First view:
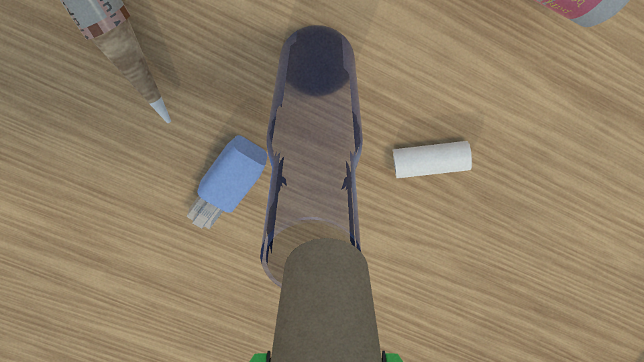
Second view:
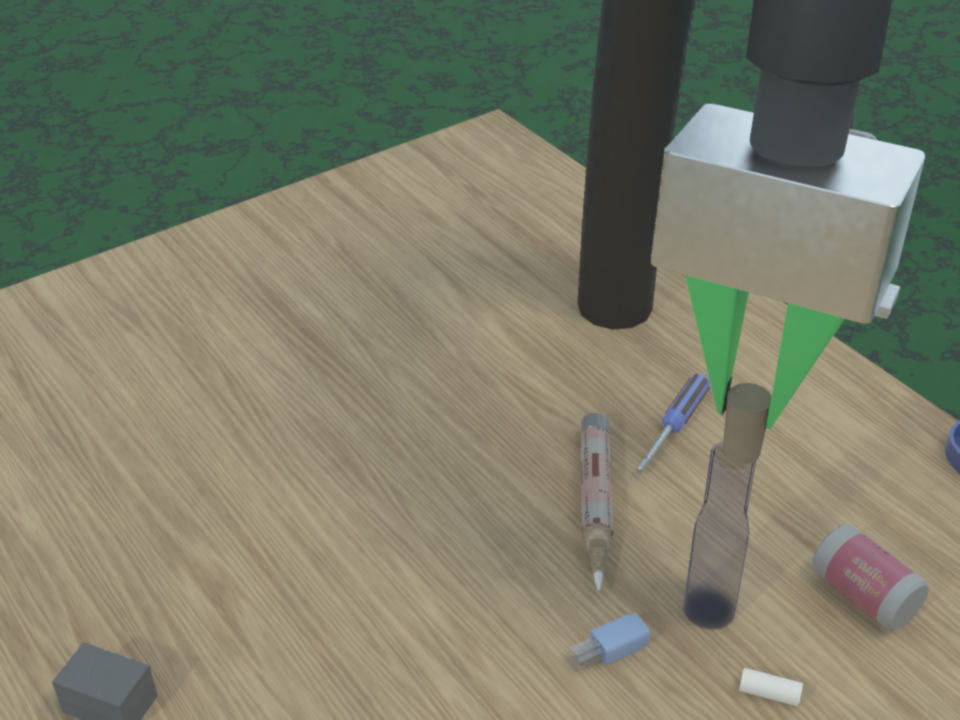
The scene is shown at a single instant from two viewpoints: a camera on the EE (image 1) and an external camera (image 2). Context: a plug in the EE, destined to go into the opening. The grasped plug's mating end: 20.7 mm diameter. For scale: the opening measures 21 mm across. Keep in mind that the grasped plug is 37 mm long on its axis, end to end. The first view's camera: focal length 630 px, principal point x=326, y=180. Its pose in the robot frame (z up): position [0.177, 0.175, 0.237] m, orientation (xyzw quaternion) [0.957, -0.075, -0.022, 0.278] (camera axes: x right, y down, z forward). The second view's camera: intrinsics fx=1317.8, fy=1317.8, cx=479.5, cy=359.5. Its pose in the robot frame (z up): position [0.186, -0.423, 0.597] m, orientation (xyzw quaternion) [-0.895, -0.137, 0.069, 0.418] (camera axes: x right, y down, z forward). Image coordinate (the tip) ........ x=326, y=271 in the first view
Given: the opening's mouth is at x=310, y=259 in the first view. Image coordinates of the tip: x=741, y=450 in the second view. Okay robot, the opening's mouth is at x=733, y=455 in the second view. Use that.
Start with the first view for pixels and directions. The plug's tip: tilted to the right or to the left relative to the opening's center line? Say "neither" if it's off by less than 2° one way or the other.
neither
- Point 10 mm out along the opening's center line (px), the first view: x=309, y=288
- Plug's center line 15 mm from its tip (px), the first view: x=326, y=319
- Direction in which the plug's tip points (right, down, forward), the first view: [0.00, -0.54, 0.84]
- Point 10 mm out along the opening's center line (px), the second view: x=735, y=440
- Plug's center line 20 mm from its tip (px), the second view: x=746, y=422
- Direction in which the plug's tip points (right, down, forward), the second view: [0.01, 0.77, 0.64]
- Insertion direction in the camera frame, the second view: [0.01, 0.77, 0.64]
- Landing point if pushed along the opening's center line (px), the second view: x=740, y=457
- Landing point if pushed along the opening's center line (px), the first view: x=326, y=258
